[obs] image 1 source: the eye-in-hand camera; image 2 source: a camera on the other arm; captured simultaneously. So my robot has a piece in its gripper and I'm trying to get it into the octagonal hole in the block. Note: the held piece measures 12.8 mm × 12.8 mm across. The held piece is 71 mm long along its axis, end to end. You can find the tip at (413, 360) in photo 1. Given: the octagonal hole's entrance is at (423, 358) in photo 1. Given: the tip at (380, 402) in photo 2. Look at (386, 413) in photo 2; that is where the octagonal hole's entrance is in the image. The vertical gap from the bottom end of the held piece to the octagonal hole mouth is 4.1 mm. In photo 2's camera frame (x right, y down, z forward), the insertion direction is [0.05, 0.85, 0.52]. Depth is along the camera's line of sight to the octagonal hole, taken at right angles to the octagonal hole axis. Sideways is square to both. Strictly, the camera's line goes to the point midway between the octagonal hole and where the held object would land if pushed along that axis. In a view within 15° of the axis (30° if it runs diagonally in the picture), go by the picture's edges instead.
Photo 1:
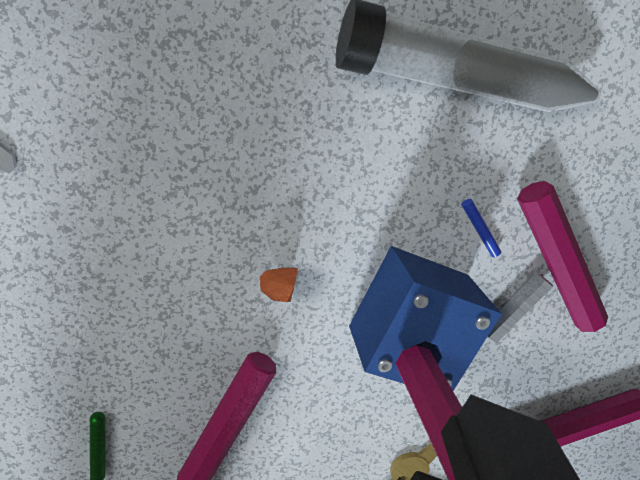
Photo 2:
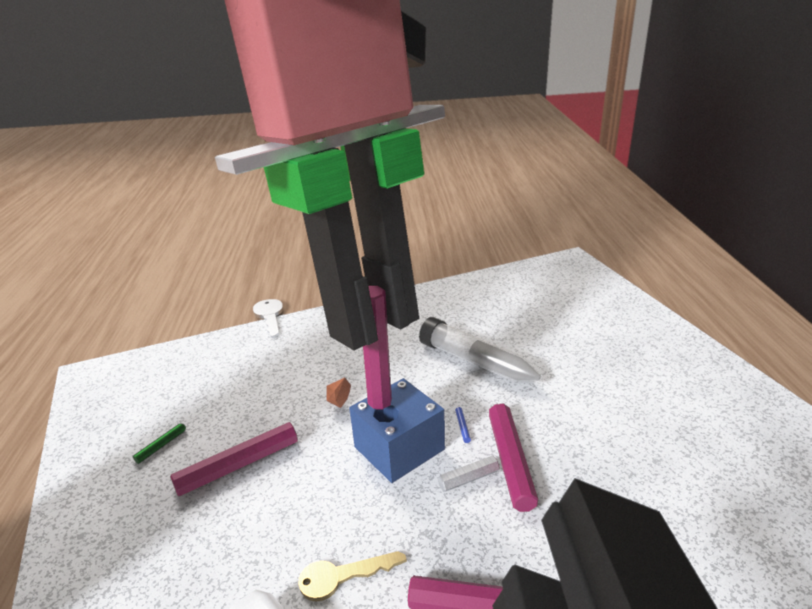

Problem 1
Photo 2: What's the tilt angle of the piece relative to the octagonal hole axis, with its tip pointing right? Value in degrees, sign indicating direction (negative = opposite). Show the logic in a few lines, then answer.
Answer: Tip at (380, 402)
50 mm back along its center line: (374, 327)
If it were straight, that would be at (373, 328)
The difference has a component of 1.1 px right
At about 1.95 px/mm, that's 1.1 / 1.95 = 0.6 mm
Its rear end leans asin(0.6 / 50) = 1° that way, so its tip points left
So: -1
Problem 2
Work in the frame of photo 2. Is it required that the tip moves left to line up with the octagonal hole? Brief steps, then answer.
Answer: Tip at (380, 402), octagonal hole at (386, 413)
Gap along the axis ≈ 4.1 mm
Pushed straight in, it lands at (380, 408)
Its miss has a component of 5.2 px left
Scale that way ≈ 1.8 px/mm
Offset = 5.2 / 1.8 = 2.9 mm
So: no
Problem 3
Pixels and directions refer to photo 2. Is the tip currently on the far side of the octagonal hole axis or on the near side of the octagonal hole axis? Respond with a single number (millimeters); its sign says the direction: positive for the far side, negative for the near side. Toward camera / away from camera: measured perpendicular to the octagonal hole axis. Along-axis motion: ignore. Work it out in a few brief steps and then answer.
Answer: Photo 2: tip at (380, 402), octagonal hole at (386, 413)
Photo 1: tip at (413, 360), octagonal hole at (423, 358)
Let g be the gap along the axis, d the offset away from photo 2's camera, and s the offset to the right in photo 2
s ≈ -2.9 mm
In photo 2 it looks 6.3 mm out along the axis: 0.75 g + 0.67 d = 6.3
In photo 1 it looks -0.9 mm out along the axis: 0.64 g - 0.76 d - 0.07 s = -0.9
Solving: g = 4.1 mm, d = 4.9 mm
So: 4.9
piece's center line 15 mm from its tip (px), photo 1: (427, 386)
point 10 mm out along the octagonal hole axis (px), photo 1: (432, 375)
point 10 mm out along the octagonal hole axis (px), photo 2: (385, 399)
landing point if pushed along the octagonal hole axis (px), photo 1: (410, 353)
